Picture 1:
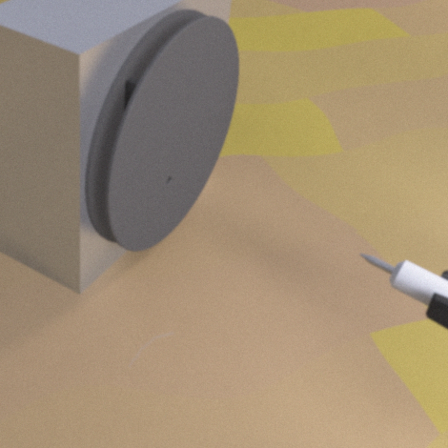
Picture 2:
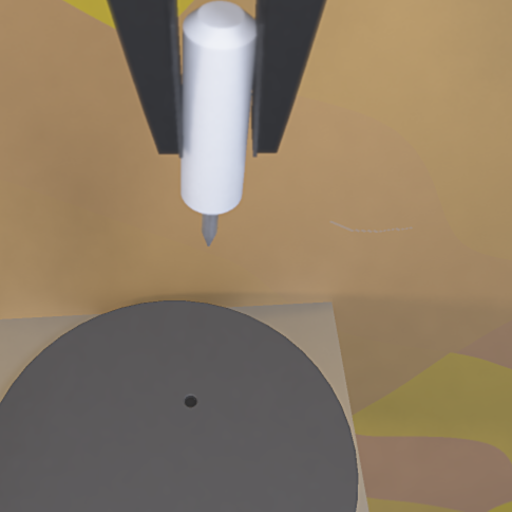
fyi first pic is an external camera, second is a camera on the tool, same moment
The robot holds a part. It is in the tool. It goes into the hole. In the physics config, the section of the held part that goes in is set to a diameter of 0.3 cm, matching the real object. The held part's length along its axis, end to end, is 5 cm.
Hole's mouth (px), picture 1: [169, 180]
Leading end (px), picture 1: [359, 253]
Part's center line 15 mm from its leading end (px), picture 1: [399, 274]
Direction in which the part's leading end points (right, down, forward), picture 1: [-0.82, -0.45, 0.36]
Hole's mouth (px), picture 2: [190, 400]
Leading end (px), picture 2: [208, 245]
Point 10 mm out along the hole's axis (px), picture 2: [189, 383]
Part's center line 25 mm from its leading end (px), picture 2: [213, 147]
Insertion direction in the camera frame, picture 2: [0.00, 0.63, 0.78]
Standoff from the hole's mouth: 81.4 mm
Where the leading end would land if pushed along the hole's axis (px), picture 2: [210, 427]
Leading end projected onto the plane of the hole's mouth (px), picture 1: [164, 170]
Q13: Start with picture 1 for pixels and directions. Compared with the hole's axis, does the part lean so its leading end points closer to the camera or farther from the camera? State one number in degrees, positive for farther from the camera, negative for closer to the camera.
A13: 0
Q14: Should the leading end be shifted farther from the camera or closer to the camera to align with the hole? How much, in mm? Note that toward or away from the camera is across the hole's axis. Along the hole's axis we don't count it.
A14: 8.8 mm farther
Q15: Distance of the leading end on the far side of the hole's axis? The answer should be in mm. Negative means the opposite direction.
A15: -8.8
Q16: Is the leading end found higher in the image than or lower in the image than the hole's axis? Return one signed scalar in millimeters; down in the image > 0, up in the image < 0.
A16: -3.0
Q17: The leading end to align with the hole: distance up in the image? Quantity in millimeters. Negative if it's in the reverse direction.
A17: -3.0
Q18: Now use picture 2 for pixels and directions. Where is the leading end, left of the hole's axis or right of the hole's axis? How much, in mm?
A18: 5.1 mm right
